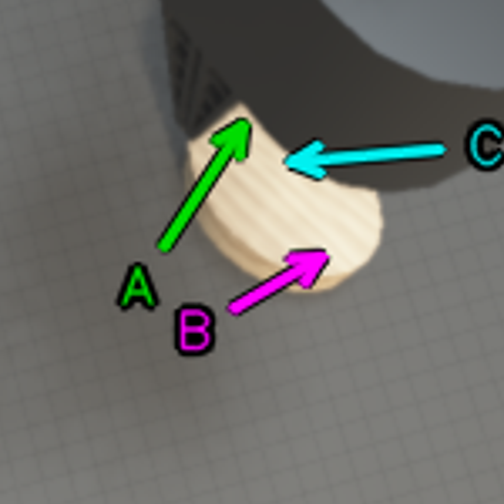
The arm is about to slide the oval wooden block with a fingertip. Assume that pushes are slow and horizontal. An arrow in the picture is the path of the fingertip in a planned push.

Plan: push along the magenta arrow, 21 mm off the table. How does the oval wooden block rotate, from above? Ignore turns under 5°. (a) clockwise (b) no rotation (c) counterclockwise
c
